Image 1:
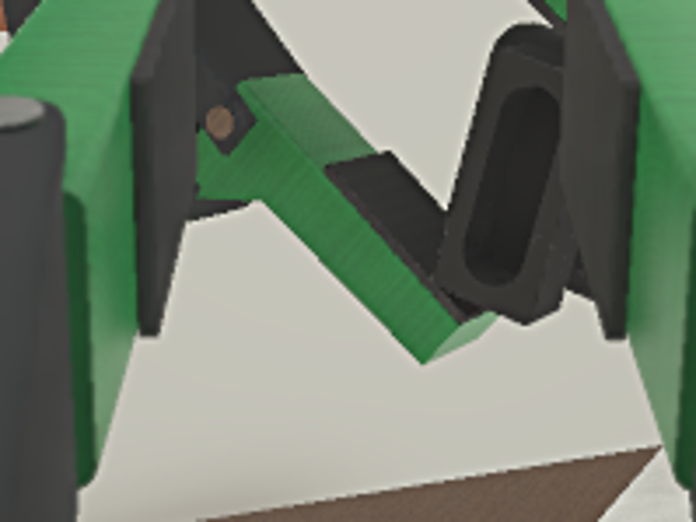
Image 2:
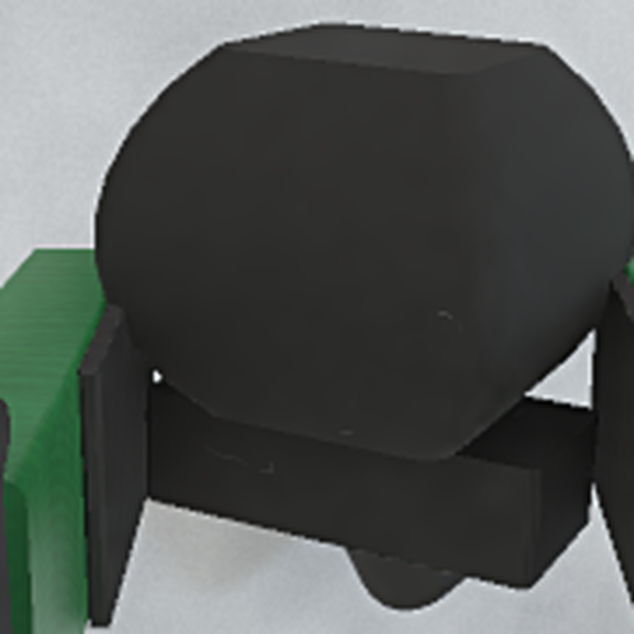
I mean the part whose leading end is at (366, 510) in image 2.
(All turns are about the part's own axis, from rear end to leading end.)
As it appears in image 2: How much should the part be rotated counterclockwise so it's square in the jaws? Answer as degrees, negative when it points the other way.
26
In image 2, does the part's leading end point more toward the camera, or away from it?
away
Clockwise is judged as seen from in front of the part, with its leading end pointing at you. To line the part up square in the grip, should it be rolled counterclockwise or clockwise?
clockwise
